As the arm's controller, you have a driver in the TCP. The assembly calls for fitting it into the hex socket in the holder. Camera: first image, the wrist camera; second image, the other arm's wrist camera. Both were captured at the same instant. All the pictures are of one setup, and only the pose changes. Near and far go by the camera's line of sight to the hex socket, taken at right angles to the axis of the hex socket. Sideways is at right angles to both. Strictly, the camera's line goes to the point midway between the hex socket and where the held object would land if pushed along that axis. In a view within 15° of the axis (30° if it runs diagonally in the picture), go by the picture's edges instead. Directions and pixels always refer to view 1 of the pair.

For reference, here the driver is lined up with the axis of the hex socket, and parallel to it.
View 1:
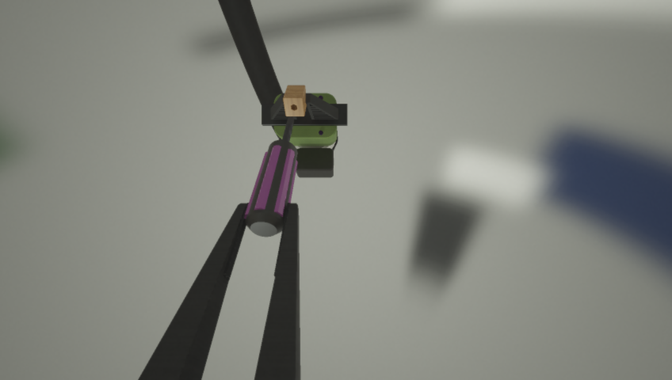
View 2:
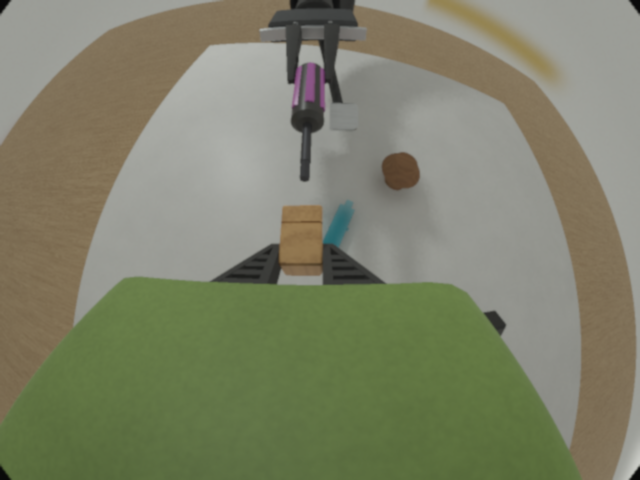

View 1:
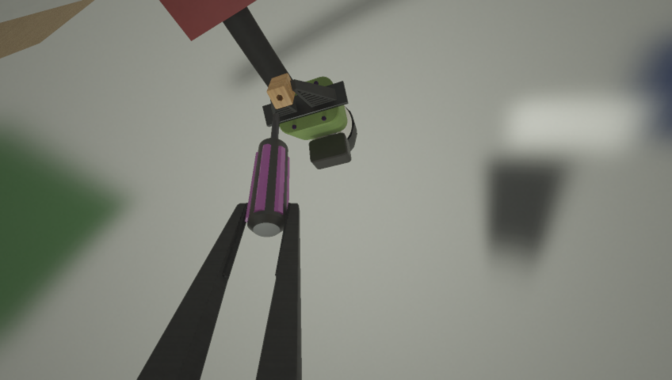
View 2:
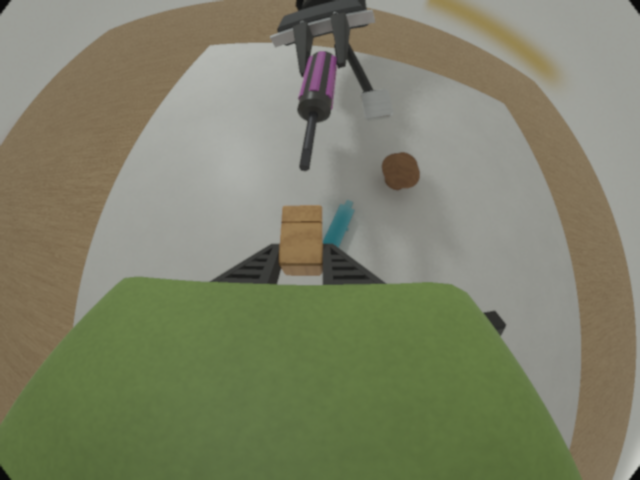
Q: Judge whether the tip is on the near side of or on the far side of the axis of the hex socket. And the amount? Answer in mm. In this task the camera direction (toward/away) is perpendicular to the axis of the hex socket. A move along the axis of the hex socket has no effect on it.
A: Far side, 2 mm

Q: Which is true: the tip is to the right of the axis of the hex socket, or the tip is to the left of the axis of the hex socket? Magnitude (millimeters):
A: Right, 2 mm

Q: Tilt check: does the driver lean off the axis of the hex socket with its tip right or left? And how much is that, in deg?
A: Left, 6 deg

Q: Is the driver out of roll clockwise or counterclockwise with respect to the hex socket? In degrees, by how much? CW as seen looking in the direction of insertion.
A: Clockwise, 13 deg
